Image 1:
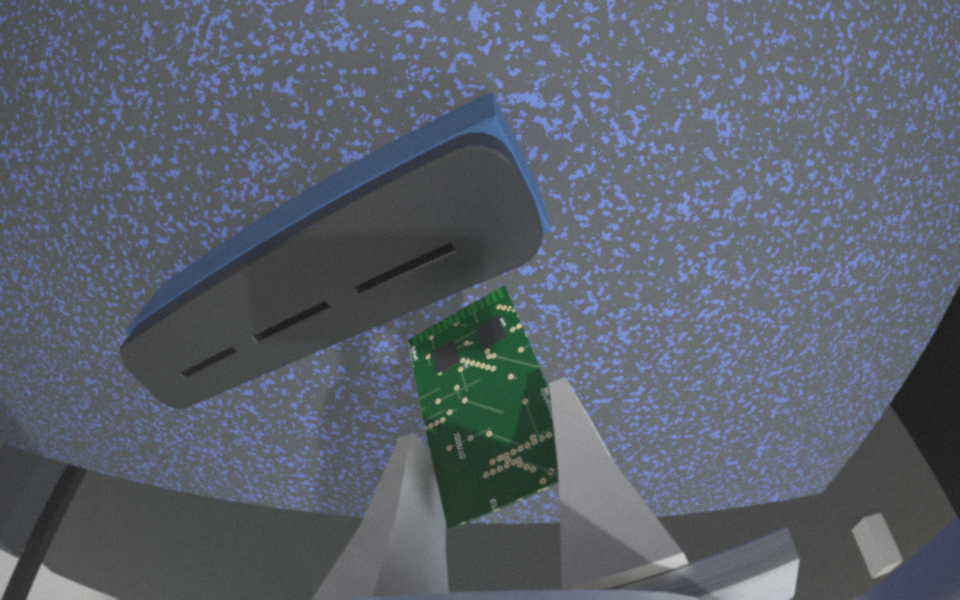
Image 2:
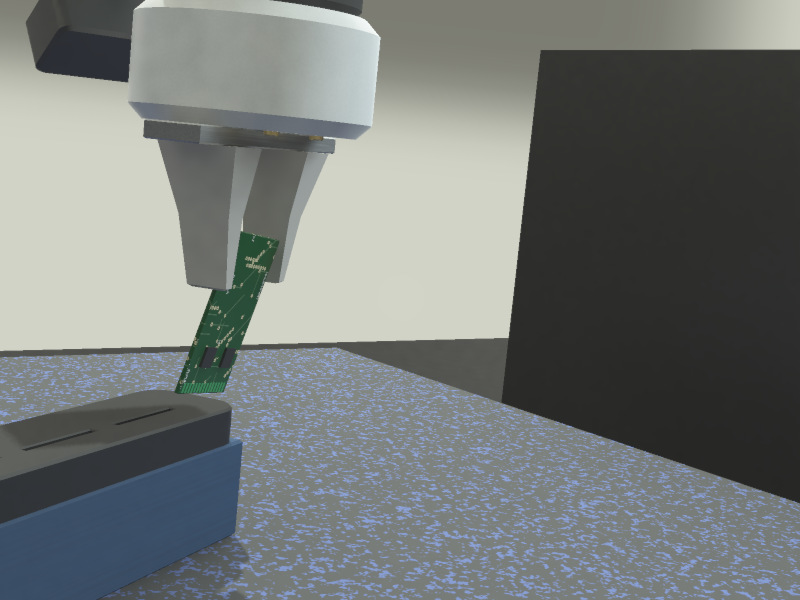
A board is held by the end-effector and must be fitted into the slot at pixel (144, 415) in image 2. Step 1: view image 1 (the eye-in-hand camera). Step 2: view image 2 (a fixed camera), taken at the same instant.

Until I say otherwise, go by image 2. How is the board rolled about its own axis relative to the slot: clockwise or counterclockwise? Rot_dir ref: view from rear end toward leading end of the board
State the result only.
counterclockwise
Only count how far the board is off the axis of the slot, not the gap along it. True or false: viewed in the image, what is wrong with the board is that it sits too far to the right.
True
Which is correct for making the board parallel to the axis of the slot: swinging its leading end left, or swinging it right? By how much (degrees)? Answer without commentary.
16 degrees right
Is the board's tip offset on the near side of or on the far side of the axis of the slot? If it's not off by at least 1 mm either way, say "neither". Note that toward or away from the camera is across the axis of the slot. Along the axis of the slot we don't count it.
neither
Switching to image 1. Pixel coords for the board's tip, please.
[456, 314]
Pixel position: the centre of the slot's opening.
[402, 270]
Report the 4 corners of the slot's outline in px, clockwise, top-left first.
[353, 288], [450, 244], [454, 251], [358, 294]
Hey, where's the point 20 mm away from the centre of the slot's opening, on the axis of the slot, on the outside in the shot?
[392, 311]
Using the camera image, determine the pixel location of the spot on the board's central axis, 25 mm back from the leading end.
[476, 382]
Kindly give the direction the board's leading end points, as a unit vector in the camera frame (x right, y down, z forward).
[-0.24, -0.66, 0.71]
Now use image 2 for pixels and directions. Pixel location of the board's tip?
[199, 392]
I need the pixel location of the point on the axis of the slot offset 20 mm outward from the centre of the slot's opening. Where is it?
[148, 359]
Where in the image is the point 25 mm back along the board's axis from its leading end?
[224, 325]
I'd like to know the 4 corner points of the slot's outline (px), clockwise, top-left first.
[111, 423], [168, 407], [175, 408], [117, 424]
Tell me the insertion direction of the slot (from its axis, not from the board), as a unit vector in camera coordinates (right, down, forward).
[-0.10, 0.99, 0.12]
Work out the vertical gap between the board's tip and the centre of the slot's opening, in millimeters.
9.3
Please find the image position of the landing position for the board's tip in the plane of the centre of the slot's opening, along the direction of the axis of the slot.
[197, 418]
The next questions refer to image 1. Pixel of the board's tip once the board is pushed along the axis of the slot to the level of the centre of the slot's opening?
[457, 295]
